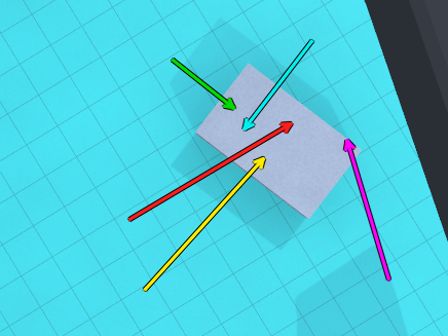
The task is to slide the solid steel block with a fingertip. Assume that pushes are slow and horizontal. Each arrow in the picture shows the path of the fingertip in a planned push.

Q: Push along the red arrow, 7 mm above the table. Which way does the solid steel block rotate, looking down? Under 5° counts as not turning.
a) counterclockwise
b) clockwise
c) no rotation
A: b
